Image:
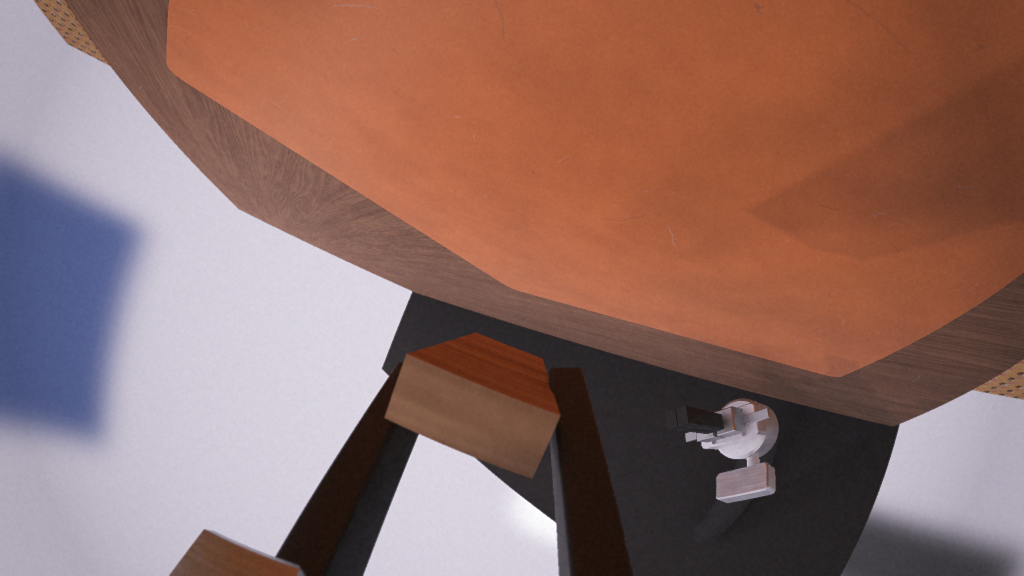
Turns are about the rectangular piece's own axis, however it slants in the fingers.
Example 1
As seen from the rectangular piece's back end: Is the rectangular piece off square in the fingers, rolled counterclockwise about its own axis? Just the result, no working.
no
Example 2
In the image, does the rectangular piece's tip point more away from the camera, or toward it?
away
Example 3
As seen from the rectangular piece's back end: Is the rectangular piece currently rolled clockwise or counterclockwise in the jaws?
clockwise
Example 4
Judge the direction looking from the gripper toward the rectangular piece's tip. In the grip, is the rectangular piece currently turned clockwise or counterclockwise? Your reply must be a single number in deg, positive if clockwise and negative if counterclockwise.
20.5
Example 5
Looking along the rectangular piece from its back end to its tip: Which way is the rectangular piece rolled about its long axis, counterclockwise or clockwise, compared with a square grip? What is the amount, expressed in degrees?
20.5 degrees clockwise
